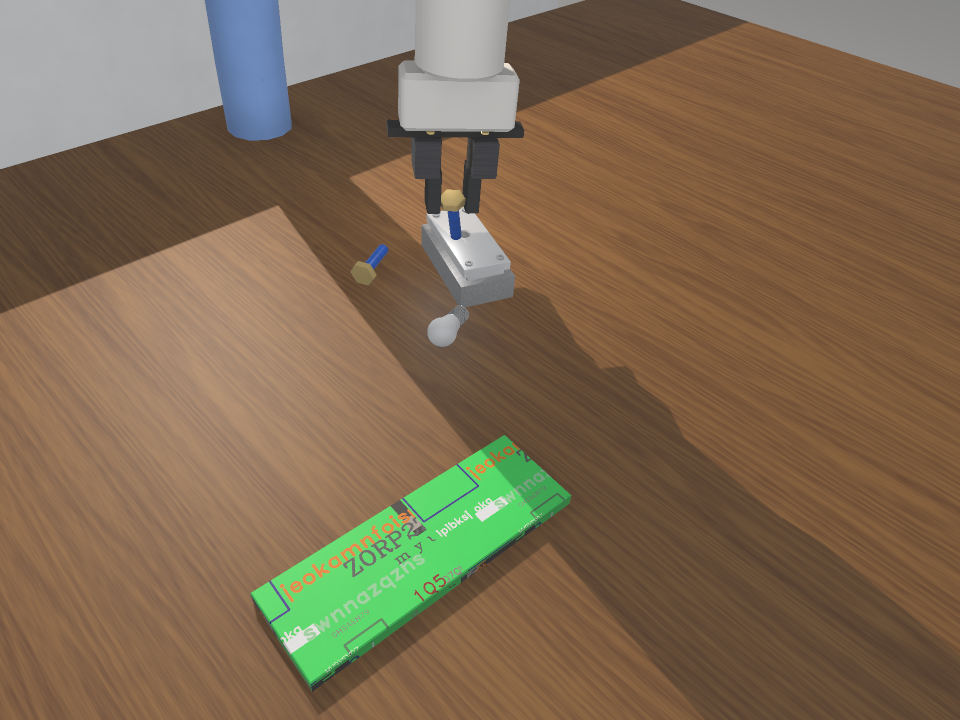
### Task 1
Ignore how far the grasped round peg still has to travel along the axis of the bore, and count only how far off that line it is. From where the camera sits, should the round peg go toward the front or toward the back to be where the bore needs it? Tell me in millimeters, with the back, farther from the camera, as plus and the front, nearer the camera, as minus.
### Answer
+6.4 mm
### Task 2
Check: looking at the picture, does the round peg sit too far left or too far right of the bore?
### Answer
Too far left
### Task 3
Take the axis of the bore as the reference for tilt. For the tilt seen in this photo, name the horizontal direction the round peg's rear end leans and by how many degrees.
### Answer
Left, 6°
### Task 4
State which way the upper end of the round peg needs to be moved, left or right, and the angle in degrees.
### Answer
Right, 6 degrees
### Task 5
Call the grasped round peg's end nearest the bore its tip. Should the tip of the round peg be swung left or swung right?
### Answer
It should be swung left.
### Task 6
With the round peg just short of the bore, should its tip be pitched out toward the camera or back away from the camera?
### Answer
Out toward the camera
